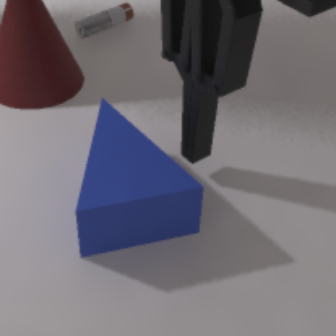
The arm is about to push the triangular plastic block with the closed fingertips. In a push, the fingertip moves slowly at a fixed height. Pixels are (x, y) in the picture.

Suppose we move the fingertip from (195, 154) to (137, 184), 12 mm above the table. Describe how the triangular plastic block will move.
It slides along with almost no turn.
